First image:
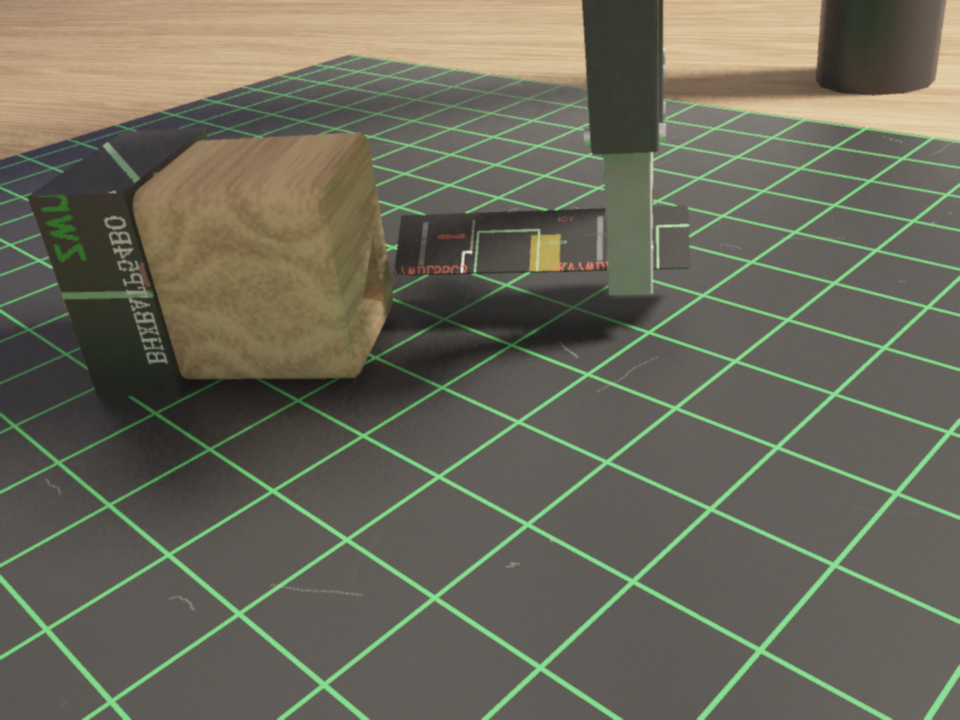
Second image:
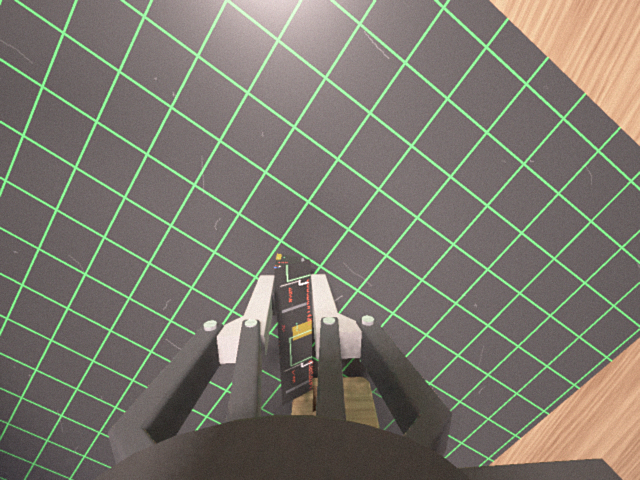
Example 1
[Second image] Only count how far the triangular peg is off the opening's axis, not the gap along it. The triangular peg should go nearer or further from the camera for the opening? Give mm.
Nearer, 2 mm.
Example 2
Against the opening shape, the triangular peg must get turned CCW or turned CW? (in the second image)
CW
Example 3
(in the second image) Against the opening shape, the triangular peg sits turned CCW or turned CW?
CCW
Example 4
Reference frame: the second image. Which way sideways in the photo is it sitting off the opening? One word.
left
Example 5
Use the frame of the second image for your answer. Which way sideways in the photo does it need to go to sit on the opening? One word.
right
